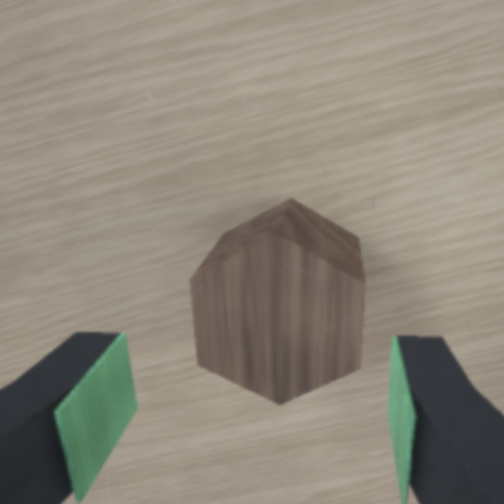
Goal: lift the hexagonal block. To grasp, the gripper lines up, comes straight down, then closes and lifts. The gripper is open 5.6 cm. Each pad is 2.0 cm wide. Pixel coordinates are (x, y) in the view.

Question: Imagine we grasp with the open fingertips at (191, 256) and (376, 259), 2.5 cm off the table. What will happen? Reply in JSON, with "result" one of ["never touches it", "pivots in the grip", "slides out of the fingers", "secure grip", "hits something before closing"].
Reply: {"result": "secure grip"}
